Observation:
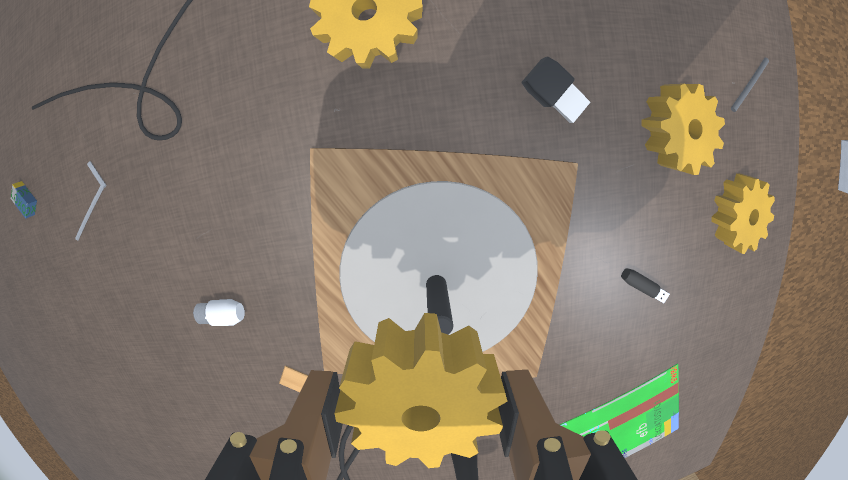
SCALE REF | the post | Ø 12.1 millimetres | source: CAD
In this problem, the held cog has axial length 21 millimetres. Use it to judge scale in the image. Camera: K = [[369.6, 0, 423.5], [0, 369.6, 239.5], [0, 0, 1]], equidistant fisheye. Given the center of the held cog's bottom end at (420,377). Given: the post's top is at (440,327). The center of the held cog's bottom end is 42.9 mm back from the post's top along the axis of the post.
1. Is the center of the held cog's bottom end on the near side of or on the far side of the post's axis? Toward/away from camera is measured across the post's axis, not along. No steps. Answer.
Near side

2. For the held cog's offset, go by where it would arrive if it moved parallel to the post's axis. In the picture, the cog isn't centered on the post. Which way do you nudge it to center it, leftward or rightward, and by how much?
Rightward, 10 mm

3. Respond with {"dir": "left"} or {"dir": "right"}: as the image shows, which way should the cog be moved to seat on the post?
{"dir": "right"}

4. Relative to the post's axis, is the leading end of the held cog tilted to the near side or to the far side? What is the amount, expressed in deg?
0°
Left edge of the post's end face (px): (430,328)
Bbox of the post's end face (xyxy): [430, 318, 451, 336]
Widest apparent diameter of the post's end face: 22 px
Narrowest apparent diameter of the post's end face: 18 px
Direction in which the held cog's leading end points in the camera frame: [-0.01, -0.32, 0.95]
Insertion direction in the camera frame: [-0.02, -0.32, 0.95]
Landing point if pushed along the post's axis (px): (419,318)
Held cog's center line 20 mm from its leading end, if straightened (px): (421,416)
